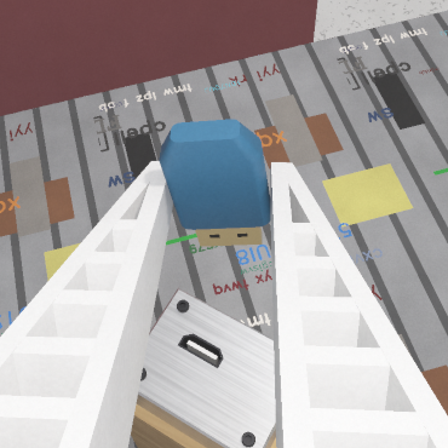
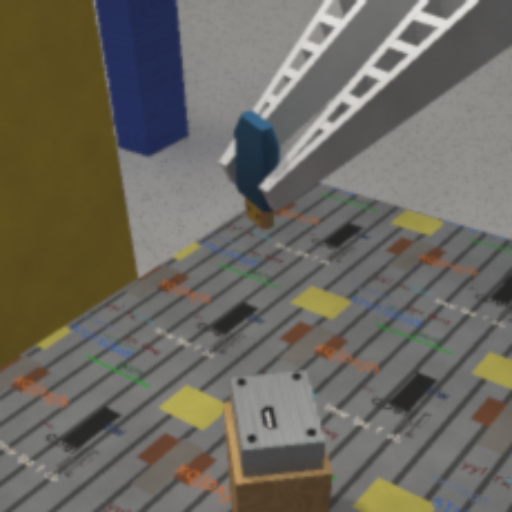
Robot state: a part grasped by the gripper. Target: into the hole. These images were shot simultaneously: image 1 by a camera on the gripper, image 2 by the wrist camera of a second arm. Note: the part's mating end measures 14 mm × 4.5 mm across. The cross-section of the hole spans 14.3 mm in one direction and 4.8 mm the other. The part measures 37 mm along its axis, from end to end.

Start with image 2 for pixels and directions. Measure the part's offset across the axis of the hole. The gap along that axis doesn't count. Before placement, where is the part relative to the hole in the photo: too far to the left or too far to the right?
It's too far to the left.
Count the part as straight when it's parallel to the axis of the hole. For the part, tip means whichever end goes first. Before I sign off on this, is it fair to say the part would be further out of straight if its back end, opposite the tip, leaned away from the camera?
No
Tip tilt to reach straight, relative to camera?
8° toward the camera.
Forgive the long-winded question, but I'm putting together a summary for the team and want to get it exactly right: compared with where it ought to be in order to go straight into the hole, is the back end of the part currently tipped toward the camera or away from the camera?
Toward
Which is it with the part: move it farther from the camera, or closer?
Move it closer to the camera, 12.1 mm.
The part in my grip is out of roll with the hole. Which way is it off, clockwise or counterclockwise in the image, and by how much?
Counterclockwise, by 28°.
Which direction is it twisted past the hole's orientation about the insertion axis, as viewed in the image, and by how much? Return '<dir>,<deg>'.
counterclockwise,28
